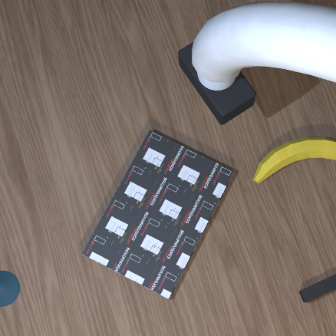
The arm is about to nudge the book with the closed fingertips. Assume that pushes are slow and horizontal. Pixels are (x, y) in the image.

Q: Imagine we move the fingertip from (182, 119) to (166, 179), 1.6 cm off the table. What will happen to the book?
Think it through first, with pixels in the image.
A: In the image, it goes mostly down.
The center of mass is at (159, 213).
The push's line passes through the center of mass.
Pushing down, through the center of mass, slides it with almost no turn.
Answer: It slides along with almost no turn.
